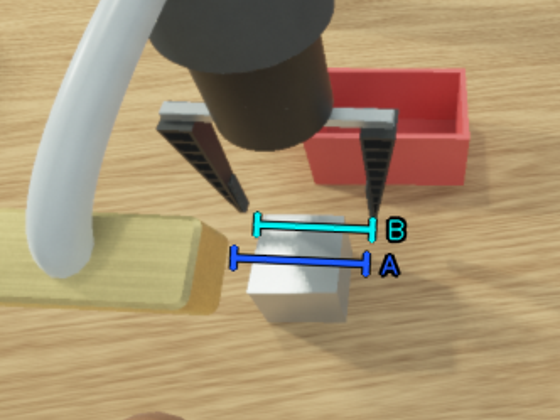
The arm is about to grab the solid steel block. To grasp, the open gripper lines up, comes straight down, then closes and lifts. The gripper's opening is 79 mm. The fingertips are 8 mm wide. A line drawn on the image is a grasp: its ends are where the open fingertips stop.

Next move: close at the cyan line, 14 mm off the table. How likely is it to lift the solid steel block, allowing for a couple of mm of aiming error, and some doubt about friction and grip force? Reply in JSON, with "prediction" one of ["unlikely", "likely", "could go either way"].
{"prediction": "unlikely"}
